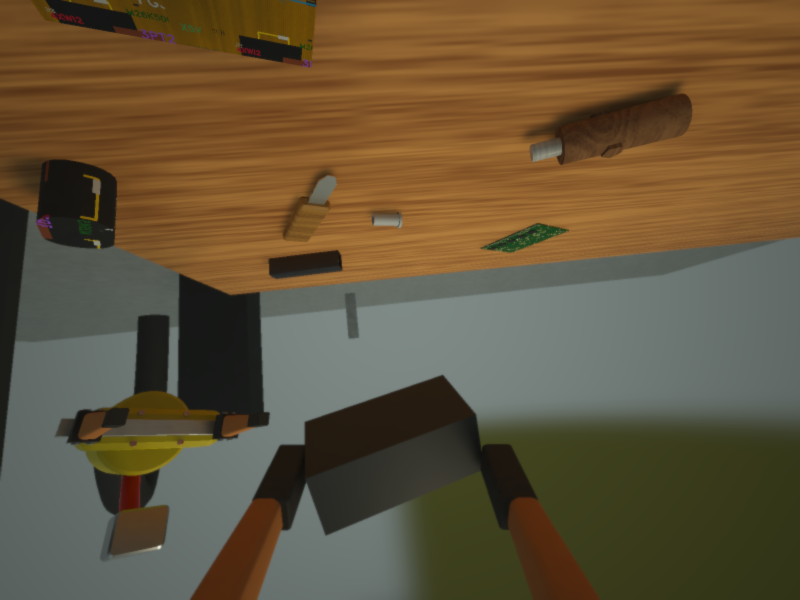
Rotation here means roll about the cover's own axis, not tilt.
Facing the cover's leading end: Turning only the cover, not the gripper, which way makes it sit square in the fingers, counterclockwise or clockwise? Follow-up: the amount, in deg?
counterclockwise, 11.6 degrees

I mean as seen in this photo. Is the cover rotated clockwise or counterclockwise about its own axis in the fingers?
counterclockwise

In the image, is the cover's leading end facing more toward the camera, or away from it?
away
